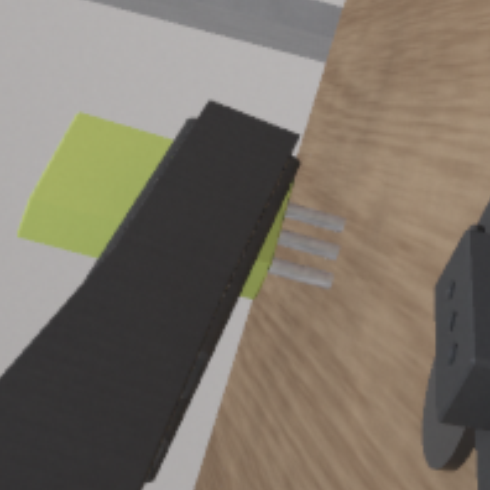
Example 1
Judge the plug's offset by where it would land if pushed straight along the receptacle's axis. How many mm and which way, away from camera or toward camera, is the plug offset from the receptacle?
5 mm away from the camera.
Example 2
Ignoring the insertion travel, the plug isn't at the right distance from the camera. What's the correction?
Bring it closer to the camera.
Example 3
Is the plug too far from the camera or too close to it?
Too far from the camera, by 5 mm.
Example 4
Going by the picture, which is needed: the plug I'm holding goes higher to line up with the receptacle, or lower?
lower
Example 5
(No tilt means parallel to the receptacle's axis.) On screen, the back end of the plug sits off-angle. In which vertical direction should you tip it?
Down
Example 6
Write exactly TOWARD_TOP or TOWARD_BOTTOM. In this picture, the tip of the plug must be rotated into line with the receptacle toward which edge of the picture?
TOWARD_TOP
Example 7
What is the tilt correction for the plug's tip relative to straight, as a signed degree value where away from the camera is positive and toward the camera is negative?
+5°
